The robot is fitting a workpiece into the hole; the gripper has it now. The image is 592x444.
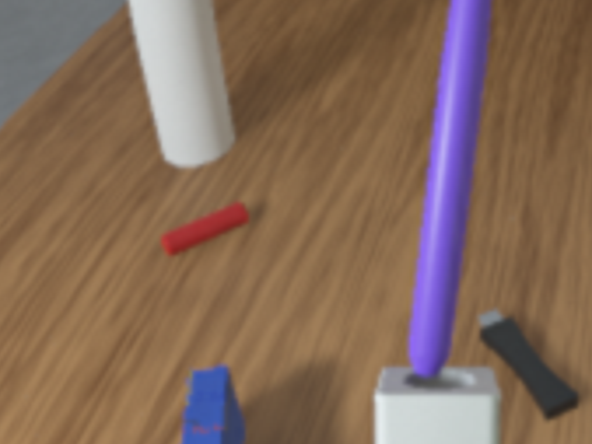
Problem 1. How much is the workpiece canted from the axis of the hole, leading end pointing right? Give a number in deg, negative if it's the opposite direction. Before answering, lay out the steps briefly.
Leading end at (427, 371)
50 mm back along its center line: (458, 109)
If it were straight, that would be at (426, 108)
The difference has a component of 31.5 px right
At about 5.45 px/mm, that's 31.5 / 5.45 = 5.8 mm
Its tail end leans asin(5.8 / 50) = 7° that way, so its leading end points left
Answer: -7
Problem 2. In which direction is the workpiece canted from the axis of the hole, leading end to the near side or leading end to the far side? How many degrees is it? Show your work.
If it were straight, the workpiece would be seen about 78° from end-on
It's seen about 76° from end-on
Its tail end leans 78 - 76 = 2° to the near side, so its leading end points to the far side
Answer: 2° to the far side
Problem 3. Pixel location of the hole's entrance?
(438, 379)
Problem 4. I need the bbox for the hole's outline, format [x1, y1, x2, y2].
[403, 370, 474, 389]
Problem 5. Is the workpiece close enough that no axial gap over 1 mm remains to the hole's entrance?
Yes
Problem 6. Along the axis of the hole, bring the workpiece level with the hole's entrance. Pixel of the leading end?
(427, 374)
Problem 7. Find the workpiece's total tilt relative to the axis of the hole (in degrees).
7
